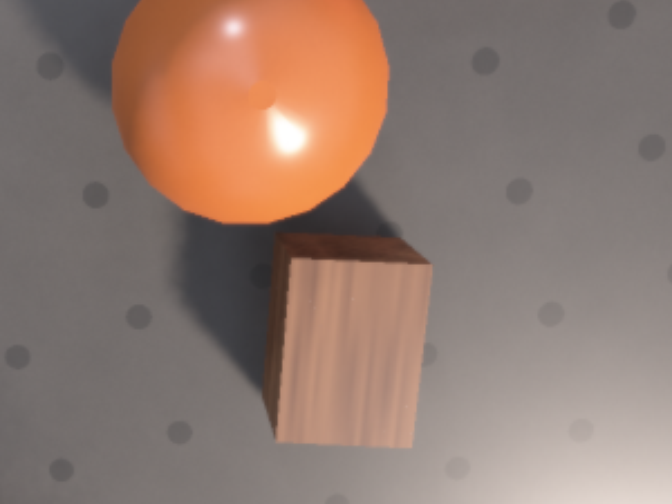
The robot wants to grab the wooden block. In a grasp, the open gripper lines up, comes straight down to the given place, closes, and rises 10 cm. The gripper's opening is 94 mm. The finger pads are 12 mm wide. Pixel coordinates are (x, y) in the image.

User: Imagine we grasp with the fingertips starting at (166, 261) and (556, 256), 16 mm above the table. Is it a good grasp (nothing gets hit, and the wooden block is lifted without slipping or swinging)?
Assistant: Yes
